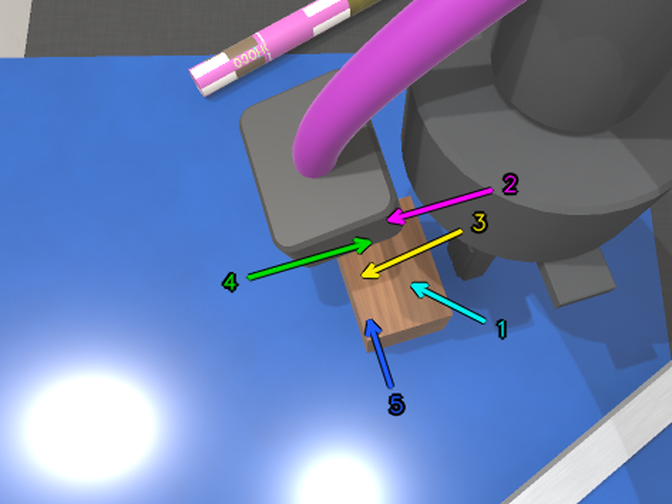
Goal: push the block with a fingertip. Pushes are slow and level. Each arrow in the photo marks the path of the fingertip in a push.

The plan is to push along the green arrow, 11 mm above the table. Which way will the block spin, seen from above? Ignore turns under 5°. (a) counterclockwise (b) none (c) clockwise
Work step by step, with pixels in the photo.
The push goes from (249, 277) to (368, 242).
In the photo, it goes mostly right.
The center of mass is at (388, 276).
The push's line passes above the center of mass.
Pushing right, above the center of mass, turns it clockwise.
Answer: c
